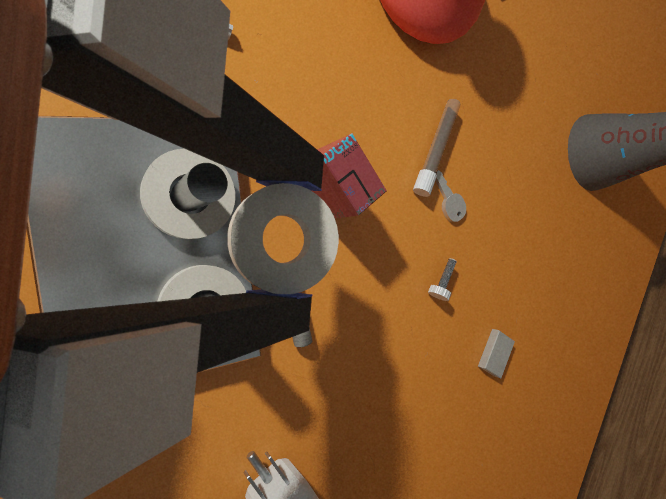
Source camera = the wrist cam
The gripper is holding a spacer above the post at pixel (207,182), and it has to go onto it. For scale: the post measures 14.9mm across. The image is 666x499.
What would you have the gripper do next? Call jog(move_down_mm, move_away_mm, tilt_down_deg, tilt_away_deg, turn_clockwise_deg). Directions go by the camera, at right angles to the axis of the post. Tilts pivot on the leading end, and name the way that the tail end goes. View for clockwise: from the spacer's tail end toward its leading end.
jog(-27.8, -18.6, 2, 6, 0)

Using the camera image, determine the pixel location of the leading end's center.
(281, 239)

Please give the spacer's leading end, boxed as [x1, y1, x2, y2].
[227, 186, 330, 291]

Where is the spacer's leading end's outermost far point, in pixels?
(328, 225)

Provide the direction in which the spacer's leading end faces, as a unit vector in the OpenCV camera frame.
[-0.37, -0.01, 0.93]

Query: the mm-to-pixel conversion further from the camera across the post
2.7

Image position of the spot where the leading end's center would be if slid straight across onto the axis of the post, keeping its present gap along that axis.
(213, 179)

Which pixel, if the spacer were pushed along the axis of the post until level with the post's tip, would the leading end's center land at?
(273, 239)
